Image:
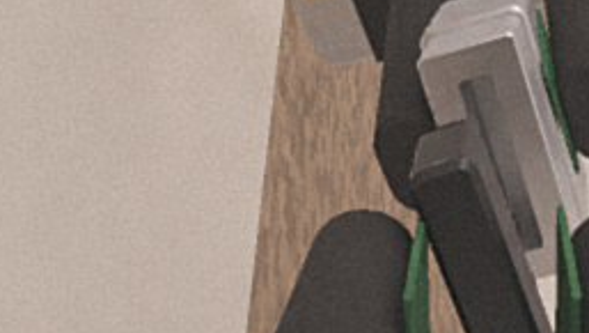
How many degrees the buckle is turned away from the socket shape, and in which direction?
2° counterclockwise

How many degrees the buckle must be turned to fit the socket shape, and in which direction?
2° clockwise

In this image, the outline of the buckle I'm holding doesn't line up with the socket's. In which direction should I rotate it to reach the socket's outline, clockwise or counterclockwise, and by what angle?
Clockwise, 2°.

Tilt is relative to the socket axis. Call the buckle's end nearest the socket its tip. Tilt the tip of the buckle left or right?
Right

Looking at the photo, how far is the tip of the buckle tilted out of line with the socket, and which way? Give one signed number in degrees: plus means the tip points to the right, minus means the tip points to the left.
-3°

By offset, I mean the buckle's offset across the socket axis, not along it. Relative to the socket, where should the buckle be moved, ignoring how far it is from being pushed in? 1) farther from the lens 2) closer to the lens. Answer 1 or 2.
1

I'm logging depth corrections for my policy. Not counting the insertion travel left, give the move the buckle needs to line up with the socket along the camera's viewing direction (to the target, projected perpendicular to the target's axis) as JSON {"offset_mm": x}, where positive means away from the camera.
{"offset_mm": 1.9}

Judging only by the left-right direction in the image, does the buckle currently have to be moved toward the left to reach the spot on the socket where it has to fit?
No

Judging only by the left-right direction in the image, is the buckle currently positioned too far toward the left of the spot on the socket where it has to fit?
Yes

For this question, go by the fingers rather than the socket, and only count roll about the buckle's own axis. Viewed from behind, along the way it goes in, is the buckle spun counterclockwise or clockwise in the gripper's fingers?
counterclockwise

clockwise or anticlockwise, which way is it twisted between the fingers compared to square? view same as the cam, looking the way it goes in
anticlockwise

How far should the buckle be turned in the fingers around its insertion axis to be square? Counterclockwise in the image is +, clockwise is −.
-19°
